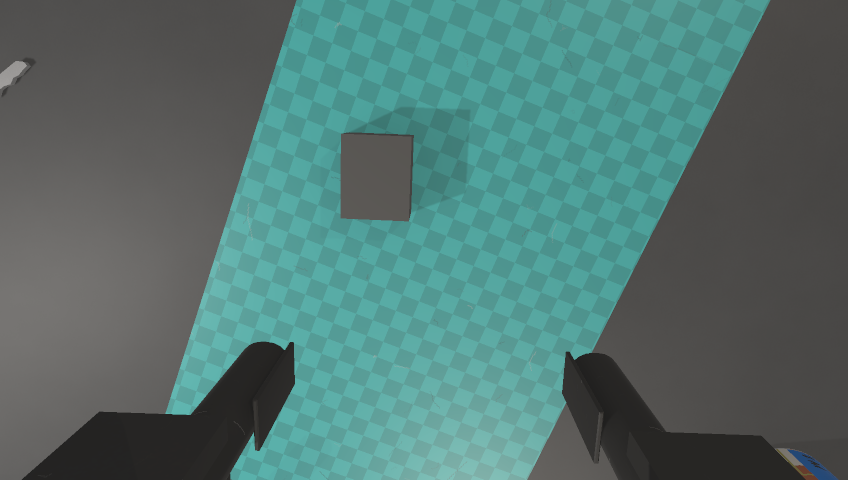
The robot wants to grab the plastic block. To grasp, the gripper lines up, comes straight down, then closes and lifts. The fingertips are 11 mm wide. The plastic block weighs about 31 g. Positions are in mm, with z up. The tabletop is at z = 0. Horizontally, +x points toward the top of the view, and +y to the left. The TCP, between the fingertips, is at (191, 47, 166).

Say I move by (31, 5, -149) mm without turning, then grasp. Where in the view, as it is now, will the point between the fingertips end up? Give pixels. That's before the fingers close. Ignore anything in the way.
(423, 173)

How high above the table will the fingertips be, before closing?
18 mm

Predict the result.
A finger hits the plastic block on the way in.

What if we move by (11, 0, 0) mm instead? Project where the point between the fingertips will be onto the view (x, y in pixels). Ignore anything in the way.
(428, 325)

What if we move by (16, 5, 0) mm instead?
(405, 305)

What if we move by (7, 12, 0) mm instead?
(378, 340)

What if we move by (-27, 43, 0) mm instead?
(256, 466)

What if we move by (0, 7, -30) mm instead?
(404, 321)

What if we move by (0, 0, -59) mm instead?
(430, 290)

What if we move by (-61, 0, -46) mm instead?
(430, 469)
